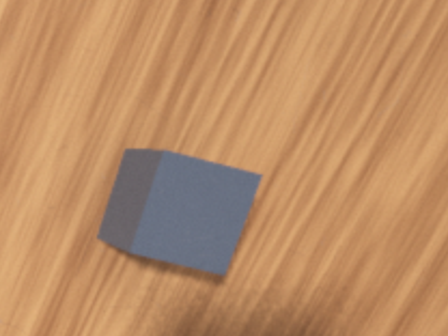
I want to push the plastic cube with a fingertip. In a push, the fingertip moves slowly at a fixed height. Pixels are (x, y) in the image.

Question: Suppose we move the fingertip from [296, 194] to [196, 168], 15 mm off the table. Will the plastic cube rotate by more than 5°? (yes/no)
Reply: yes
